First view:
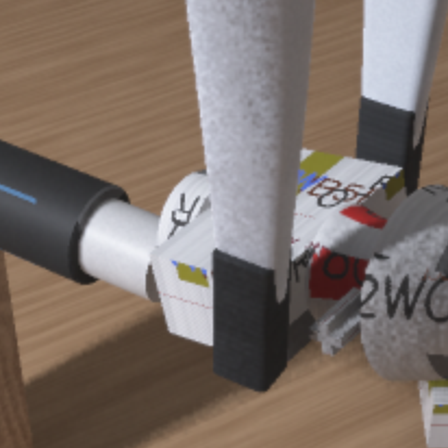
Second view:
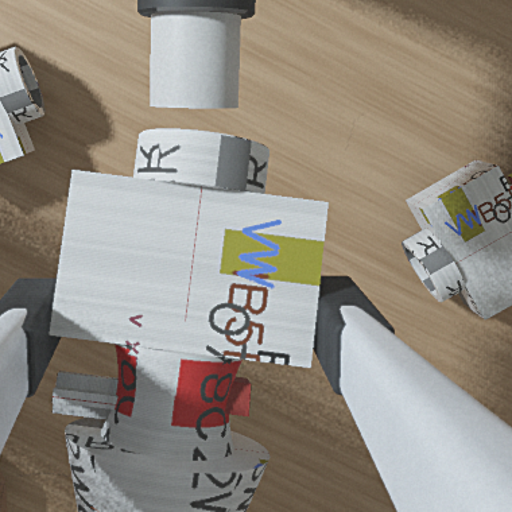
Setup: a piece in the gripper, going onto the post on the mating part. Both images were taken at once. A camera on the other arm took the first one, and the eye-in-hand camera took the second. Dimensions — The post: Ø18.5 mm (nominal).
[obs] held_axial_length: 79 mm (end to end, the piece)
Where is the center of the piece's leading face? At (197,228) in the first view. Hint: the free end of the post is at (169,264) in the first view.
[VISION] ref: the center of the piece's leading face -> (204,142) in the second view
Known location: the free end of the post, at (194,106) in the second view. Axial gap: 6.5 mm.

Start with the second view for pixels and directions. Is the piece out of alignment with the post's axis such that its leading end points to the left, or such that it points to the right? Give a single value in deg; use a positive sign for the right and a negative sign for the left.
5.7

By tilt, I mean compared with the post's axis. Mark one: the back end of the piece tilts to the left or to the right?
left

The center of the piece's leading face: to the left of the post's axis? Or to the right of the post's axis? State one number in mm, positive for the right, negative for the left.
2.2

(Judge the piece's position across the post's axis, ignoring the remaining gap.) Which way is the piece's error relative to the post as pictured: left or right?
Right

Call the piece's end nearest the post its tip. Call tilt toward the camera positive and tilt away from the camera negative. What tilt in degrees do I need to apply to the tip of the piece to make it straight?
+13.8°

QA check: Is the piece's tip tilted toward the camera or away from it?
The tip is tilted 13.8° away from the camera.

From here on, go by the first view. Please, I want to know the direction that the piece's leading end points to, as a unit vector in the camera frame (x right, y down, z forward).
[-0.74, -0.25, 0.62]

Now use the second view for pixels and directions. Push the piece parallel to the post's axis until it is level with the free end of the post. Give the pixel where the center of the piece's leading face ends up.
(205,108)

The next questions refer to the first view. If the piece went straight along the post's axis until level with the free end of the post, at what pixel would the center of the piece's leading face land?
(172,218)

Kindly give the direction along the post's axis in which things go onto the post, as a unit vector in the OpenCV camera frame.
[-0.83, -0.37, 0.41]

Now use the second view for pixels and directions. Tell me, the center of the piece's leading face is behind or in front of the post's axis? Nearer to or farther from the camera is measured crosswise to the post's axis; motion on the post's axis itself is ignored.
In front

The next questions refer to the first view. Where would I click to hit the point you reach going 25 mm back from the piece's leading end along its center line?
(287,251)

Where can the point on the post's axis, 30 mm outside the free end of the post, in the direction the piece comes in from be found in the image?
(284,311)

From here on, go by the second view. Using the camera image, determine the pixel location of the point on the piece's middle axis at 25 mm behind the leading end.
(188,270)
